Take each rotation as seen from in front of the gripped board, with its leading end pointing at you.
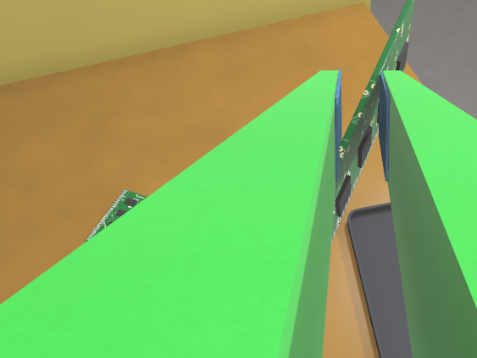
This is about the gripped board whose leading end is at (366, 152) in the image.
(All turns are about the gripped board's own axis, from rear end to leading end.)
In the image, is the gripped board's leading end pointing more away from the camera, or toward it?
Away

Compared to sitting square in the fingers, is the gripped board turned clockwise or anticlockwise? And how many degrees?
22° anticlockwise
